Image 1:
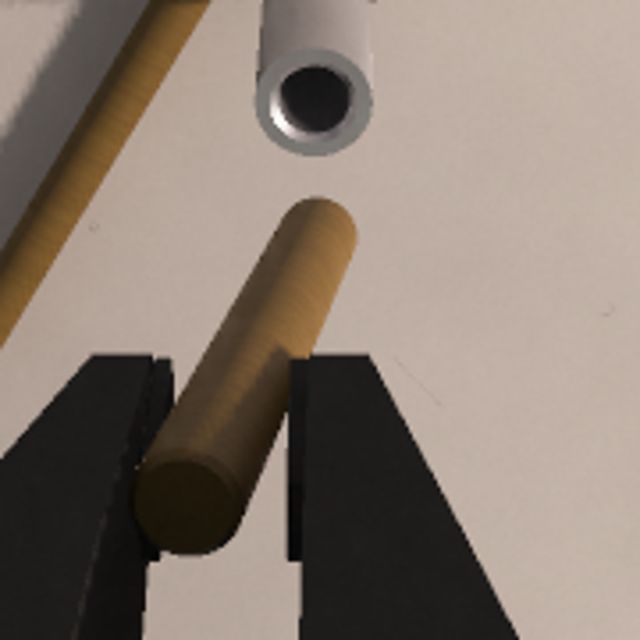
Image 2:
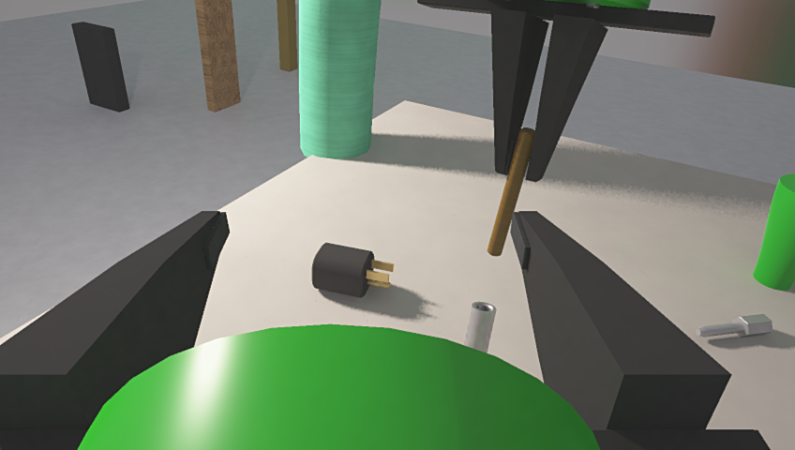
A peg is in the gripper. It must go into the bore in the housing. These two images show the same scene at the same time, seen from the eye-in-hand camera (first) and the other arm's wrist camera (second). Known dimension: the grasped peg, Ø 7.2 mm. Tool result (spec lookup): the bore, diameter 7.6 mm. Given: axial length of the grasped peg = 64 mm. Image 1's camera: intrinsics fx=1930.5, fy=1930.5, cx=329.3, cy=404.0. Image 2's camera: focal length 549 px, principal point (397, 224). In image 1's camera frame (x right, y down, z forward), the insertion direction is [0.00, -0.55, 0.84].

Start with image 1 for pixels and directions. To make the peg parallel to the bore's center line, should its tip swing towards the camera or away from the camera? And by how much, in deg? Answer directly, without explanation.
towards, 13°
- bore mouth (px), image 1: (313, 103)
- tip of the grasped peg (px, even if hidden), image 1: (318, 234)
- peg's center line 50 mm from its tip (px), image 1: (223, 427)
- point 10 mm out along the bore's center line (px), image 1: (313, 144)
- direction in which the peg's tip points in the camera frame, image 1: [0.12, -0.34, 0.93]
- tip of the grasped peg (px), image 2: (494, 252)
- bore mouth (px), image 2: (484, 307)
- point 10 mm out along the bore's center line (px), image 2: (488, 288)
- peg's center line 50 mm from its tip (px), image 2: (520, 159)
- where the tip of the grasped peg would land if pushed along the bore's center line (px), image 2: (482, 306)
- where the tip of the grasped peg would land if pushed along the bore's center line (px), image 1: (320, 102)
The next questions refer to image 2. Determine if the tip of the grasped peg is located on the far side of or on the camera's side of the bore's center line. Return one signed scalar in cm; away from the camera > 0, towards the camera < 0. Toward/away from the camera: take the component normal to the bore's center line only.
0.01
